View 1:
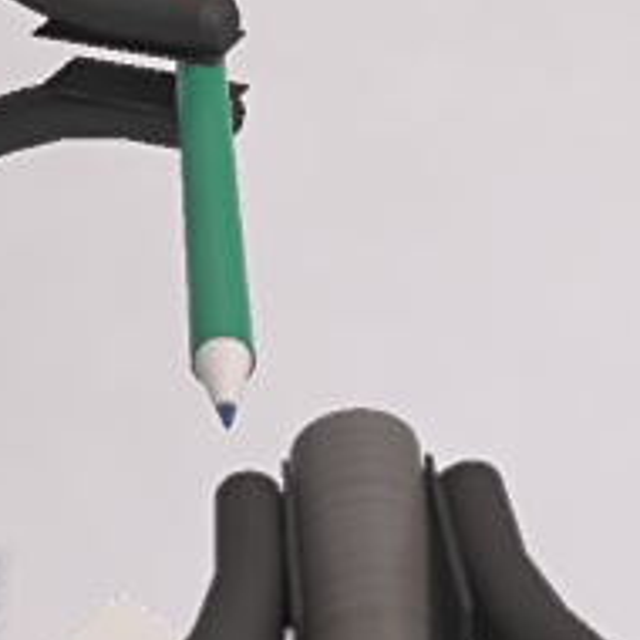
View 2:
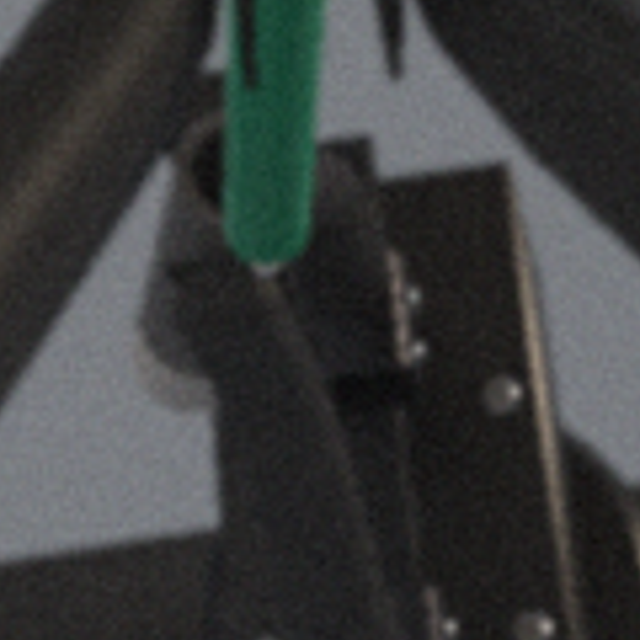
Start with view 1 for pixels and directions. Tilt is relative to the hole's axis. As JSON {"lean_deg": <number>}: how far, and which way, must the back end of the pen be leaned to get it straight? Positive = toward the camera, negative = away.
{"lean_deg": 7}
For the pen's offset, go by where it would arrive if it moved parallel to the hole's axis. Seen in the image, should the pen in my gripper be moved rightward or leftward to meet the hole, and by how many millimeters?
Rightward, 13.2 mm
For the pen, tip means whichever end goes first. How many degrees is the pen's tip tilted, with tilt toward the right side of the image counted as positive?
2°
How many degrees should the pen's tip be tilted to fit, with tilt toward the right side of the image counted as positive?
-2°
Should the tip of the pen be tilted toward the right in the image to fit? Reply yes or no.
no
